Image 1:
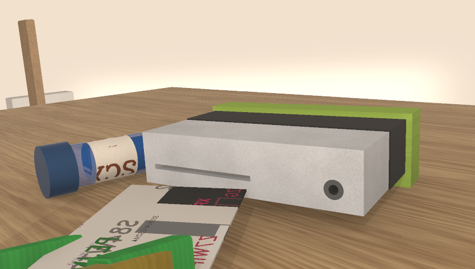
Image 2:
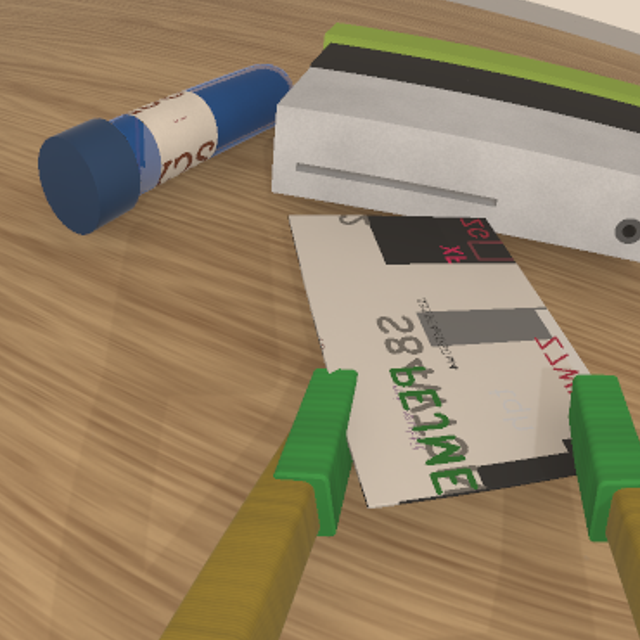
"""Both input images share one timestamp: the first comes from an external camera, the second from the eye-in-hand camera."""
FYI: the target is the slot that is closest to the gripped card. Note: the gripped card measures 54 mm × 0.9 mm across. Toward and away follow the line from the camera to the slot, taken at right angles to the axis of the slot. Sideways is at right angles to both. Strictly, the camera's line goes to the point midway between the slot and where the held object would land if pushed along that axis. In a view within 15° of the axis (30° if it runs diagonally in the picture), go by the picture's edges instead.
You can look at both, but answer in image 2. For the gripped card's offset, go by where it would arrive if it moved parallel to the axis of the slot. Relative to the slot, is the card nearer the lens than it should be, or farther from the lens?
Farther
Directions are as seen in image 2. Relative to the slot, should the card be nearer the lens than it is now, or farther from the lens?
Nearer
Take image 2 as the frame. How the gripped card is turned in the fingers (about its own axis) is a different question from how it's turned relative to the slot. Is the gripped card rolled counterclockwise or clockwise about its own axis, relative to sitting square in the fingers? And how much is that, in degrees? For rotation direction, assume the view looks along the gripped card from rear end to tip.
clockwise, 13°
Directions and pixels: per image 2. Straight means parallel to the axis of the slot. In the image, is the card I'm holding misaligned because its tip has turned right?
No
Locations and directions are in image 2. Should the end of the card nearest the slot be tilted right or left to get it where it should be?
right
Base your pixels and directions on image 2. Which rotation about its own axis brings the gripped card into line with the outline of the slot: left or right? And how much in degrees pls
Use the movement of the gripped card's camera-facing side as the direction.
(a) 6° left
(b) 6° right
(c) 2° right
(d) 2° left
d
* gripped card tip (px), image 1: (187, 187)
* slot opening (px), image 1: (199, 172)
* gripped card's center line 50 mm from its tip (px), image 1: (148, 233)
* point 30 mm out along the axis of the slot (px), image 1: (156, 191)
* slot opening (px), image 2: (395, 184)
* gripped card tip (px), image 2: (391, 216)
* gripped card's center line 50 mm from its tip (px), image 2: (452, 345)
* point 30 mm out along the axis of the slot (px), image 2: (378, 240)
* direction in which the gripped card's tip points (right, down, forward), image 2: [-0.36, -0.63, 0.69]
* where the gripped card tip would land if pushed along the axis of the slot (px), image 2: (396, 198)
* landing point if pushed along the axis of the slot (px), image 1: (201, 181)
